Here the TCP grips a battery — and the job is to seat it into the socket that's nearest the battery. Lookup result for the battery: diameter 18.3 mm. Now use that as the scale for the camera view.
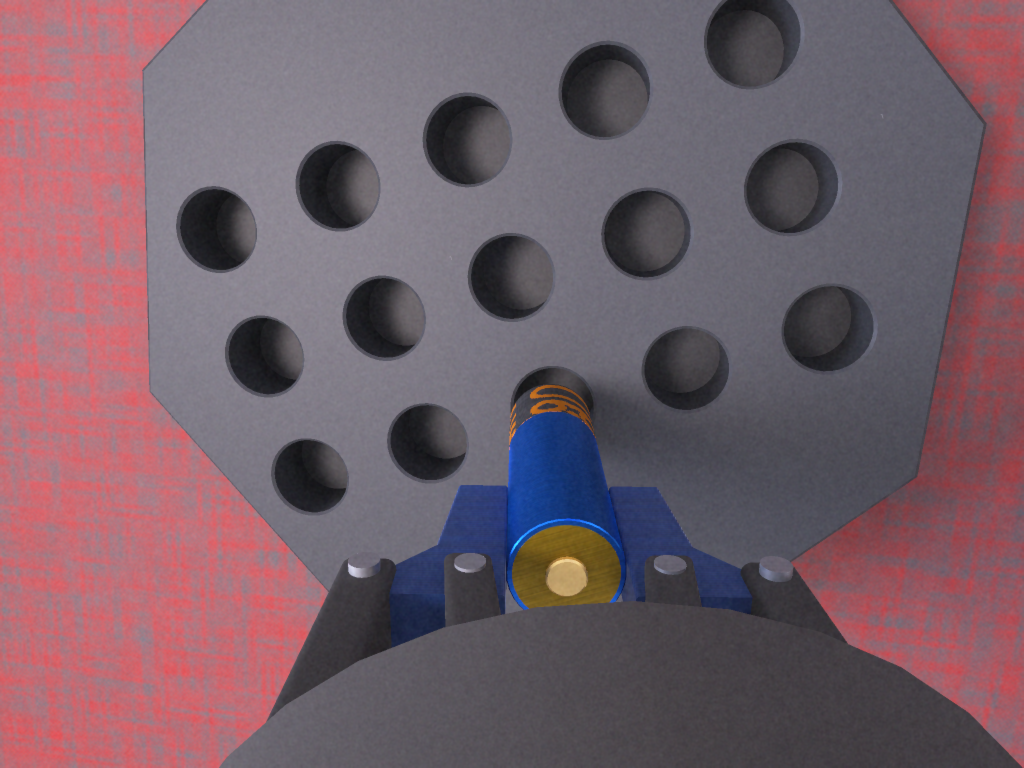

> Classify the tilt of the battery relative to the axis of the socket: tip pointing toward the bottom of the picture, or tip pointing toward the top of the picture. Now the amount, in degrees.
Up, 6°

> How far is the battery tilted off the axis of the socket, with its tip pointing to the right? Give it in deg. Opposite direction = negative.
-7

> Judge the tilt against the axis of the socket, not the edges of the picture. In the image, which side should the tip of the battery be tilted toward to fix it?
Right

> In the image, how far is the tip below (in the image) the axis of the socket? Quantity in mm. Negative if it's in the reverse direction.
1

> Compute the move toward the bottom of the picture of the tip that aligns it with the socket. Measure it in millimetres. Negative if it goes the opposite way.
-1

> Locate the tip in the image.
[550, 421]

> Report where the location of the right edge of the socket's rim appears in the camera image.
[593, 409]

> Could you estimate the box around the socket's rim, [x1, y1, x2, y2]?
[513, 368, 593, 446]

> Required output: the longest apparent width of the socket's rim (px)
81 px

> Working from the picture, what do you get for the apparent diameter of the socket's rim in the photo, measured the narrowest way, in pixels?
77 px

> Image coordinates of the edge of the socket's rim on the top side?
[553, 368]

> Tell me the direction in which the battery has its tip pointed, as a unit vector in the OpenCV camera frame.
[0.01, -0.31, 0.95]

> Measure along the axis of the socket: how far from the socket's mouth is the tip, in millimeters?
Hard to tell when looking along the axis: probably 3 to 23 mm. A side view would settle it.

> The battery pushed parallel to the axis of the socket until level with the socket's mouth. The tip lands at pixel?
[552, 412]
